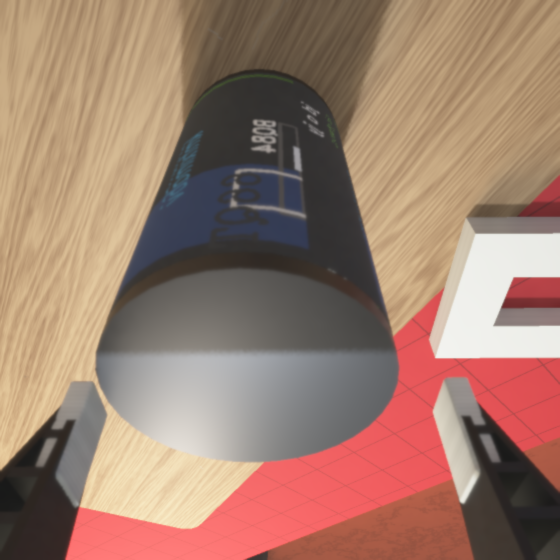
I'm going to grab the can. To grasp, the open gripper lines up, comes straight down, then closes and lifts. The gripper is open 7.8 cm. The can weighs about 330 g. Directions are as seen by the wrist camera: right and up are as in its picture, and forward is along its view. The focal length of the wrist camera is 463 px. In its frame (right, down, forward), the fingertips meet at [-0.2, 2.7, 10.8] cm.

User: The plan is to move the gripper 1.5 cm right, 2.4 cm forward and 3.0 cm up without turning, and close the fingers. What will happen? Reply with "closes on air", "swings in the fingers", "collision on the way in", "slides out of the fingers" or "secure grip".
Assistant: collision on the way in
